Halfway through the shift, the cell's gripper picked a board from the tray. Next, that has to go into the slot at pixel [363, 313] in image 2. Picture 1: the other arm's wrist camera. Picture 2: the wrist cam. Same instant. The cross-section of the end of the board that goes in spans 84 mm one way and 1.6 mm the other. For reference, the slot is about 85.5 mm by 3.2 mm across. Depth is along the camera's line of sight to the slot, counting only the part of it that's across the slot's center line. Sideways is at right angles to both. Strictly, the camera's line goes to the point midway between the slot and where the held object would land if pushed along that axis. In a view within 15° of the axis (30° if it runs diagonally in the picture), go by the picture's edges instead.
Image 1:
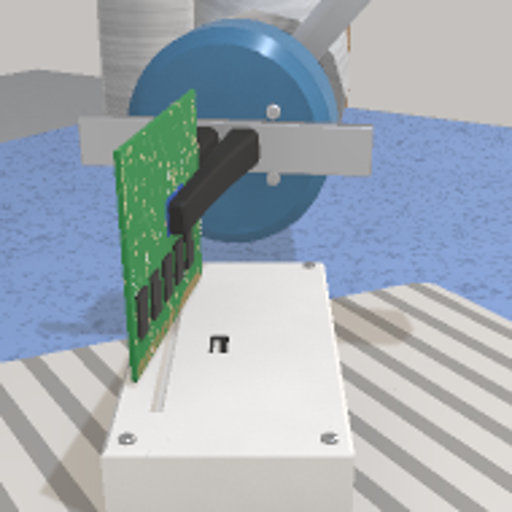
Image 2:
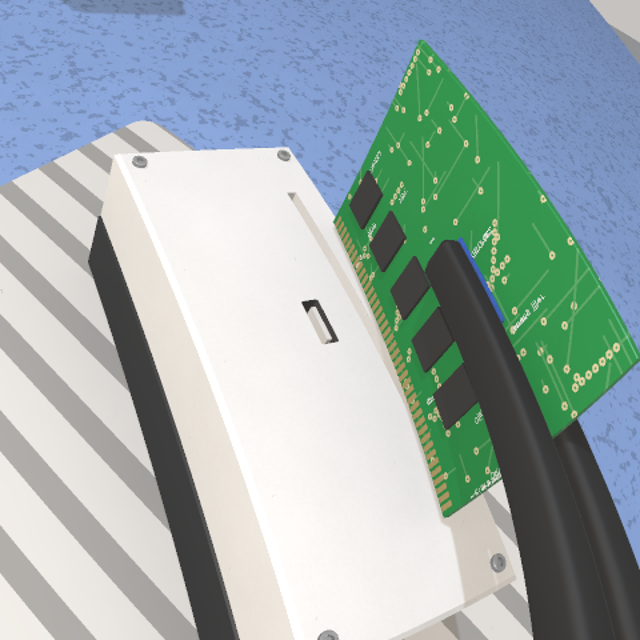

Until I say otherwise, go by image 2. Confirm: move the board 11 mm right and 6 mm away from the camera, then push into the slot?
No. That move goes the wrong way. Roll the board 8.5° counterclockwise, as seen from its top. Shift the board 11 mm left and 6 mm away from the camera. Then guide it straight in.

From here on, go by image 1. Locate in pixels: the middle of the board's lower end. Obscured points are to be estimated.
[171, 322]

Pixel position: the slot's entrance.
[170, 344]

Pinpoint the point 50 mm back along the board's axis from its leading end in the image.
[161, 146]

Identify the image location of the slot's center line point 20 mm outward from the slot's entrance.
[166, 276]

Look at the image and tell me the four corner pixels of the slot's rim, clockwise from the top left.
[175, 292], [185, 292], [162, 411], [149, 411]

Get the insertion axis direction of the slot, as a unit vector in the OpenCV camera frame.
[-0.01, 0.86, 0.51]

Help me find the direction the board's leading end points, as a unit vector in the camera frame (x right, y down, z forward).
[-0.01, 0.86, 0.51]

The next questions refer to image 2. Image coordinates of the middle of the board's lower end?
[390, 351]

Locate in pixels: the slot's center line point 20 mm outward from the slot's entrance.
[400, 259]

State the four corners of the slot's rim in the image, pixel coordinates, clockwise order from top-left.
[287, 194], [296, 193], [442, 464], [433, 467]

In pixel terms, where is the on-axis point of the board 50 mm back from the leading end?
[504, 195]

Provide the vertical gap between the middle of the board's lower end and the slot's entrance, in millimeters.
2 mm

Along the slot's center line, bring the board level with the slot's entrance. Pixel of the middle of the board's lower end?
[387, 355]

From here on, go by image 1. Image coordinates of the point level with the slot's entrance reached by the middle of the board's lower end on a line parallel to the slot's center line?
[171, 327]

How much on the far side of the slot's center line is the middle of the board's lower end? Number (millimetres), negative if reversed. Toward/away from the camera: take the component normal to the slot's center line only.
13
